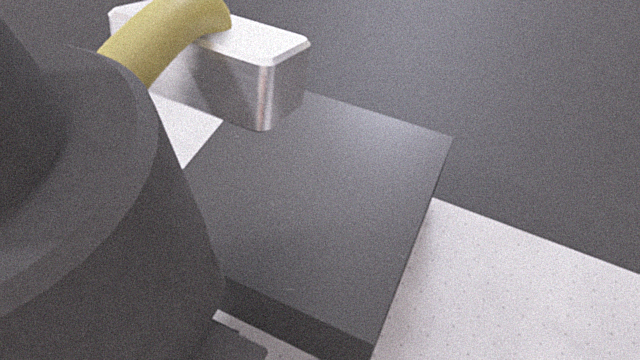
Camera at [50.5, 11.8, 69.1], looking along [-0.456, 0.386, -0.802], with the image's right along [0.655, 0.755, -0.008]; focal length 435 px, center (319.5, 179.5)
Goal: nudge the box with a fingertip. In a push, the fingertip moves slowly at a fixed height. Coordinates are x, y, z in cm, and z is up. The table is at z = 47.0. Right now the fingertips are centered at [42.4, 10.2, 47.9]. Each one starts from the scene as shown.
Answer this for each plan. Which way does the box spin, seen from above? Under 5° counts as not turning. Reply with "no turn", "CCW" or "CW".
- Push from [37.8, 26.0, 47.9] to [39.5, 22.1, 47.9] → no turn
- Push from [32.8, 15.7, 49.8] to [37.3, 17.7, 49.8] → no turn
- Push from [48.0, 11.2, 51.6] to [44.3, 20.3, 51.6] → CCW
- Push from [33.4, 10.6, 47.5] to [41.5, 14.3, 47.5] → CCW
